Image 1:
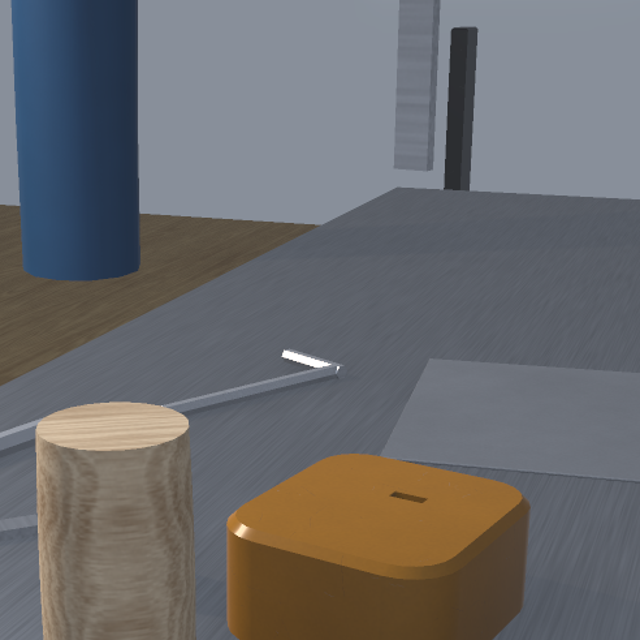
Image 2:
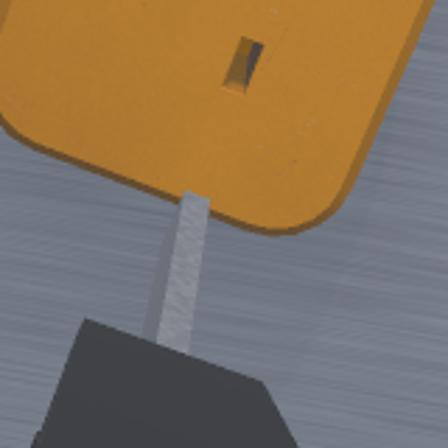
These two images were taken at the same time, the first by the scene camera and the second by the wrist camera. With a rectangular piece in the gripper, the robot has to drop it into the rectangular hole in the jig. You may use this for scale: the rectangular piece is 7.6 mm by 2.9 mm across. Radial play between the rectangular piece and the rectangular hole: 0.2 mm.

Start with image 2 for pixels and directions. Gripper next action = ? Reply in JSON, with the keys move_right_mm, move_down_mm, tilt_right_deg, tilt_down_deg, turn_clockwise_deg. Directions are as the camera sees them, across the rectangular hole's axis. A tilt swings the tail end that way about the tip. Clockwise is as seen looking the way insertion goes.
{"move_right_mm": 4.1, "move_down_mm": 1.4, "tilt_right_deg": 0, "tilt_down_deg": 0, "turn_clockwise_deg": -1}
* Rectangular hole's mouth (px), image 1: [408, 497]
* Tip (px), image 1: [413, 169]
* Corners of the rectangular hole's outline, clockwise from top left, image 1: [389, 495], [396, 491], [428, 498], [421, 503]
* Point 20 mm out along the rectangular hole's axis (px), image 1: [412, 413]
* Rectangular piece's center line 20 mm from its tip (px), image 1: [417, 69]
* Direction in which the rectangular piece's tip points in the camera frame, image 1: [0.01, 0.95, 0.31]
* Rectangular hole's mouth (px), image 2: [243, 66]
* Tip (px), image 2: [184, 225]
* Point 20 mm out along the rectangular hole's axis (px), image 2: [238, 103]
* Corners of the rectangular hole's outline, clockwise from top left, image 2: [242, 37], [263, 45], [243, 95], [222, 87]
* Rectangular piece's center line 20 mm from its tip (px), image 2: [172, 292]
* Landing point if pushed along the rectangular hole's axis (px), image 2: [214, 56]
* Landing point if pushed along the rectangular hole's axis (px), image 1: [400, 503]
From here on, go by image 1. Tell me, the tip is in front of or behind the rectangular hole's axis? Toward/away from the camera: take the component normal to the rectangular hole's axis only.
In front
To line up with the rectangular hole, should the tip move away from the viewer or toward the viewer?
Away
